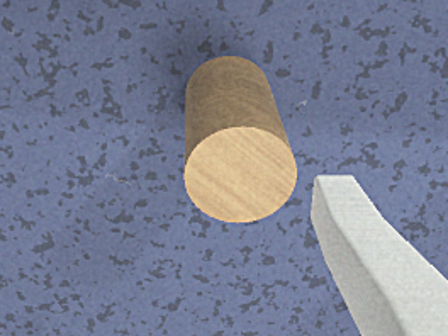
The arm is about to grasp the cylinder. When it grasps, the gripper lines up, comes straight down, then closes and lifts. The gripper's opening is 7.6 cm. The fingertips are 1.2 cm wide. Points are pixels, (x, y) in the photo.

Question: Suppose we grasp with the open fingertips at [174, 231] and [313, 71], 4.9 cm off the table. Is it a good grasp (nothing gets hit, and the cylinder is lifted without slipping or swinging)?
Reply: Yes.
